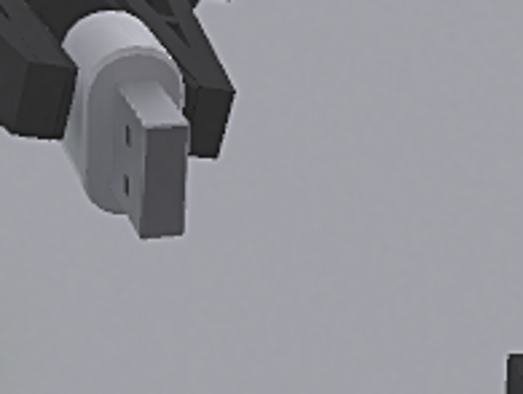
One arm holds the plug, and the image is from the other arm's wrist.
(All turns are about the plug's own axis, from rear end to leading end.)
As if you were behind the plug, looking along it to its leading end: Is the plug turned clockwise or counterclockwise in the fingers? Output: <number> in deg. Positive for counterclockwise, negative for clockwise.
-13
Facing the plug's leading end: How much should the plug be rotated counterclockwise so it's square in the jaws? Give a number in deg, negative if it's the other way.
-13
